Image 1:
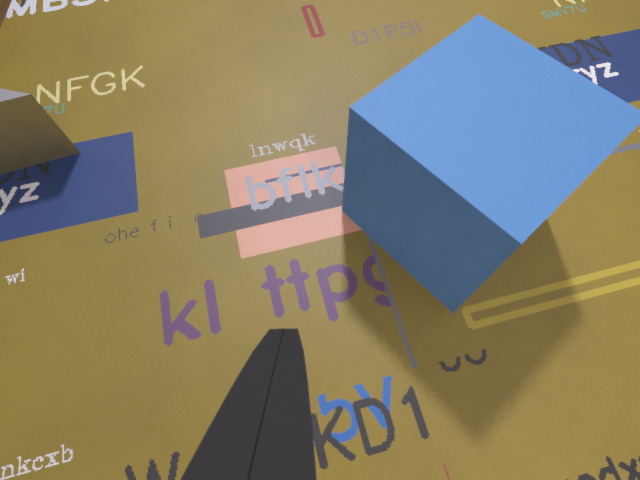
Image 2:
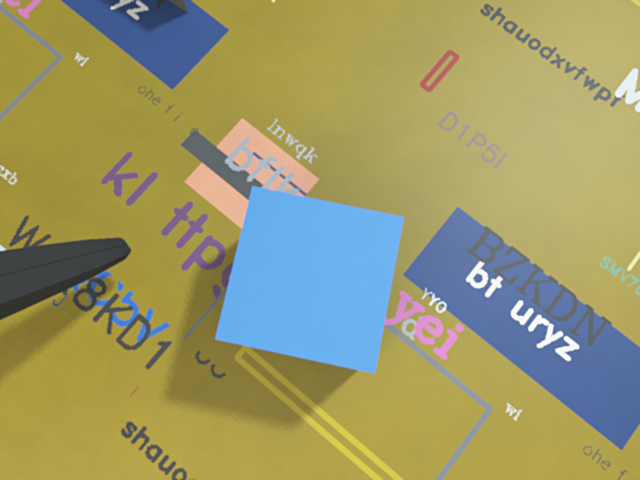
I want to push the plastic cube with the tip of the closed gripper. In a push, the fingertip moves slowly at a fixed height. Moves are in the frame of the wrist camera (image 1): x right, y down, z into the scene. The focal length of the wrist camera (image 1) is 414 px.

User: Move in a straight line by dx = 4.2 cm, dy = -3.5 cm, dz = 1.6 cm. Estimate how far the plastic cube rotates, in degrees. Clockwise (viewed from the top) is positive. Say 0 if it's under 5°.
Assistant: 0
